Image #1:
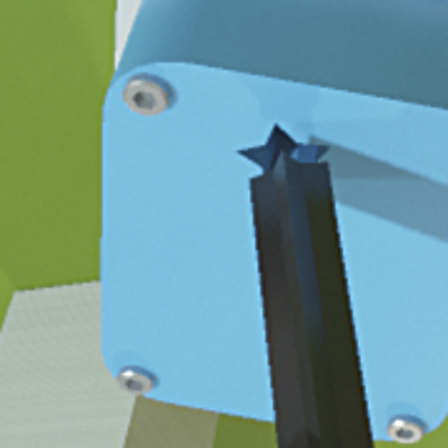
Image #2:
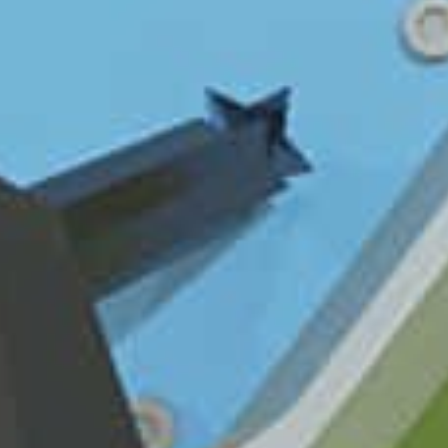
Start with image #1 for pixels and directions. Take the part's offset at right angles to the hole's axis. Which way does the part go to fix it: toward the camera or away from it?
Away from the camera, 1.3 mm.
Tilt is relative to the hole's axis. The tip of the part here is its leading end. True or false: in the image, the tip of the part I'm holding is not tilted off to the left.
False
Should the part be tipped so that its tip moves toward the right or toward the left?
Its tip should move toward the right.
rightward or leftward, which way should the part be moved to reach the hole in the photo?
leftward
